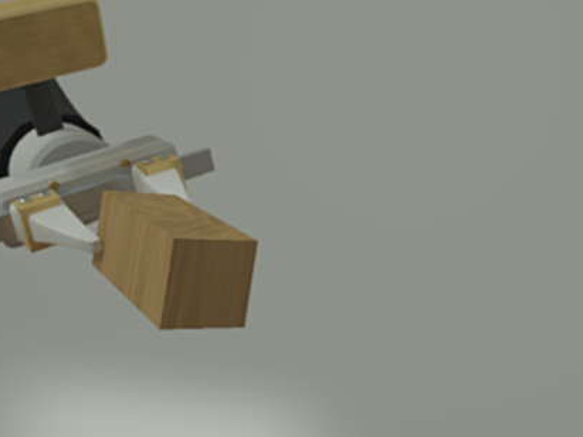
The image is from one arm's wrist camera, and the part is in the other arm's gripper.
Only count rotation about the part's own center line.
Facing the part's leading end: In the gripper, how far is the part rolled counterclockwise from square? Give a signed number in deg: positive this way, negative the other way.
-22
